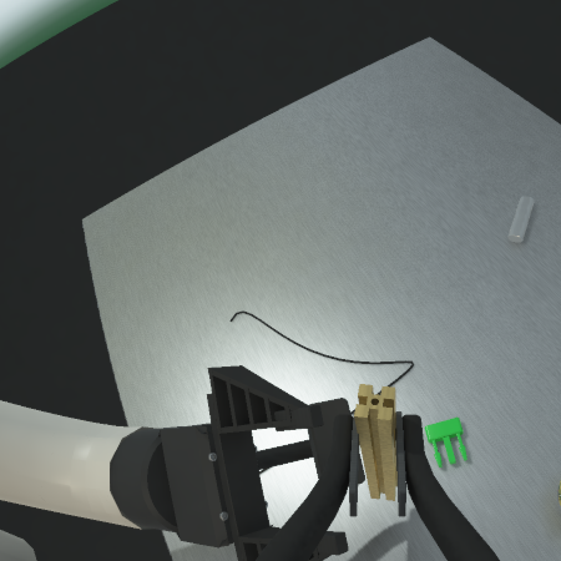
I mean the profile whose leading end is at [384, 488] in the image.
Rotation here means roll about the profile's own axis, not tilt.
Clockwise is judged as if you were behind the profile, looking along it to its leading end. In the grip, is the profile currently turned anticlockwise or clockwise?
Clockwise

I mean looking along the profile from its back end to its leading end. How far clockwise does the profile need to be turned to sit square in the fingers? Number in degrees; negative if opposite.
-8

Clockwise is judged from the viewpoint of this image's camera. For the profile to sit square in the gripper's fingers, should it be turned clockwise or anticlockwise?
Anticlockwise
